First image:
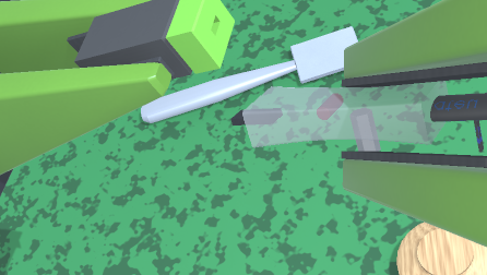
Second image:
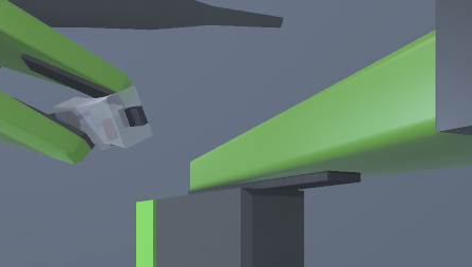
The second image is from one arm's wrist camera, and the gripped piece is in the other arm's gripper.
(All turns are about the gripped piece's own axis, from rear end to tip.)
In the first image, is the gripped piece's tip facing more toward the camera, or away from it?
away

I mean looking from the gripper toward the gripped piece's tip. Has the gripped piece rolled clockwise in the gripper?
no
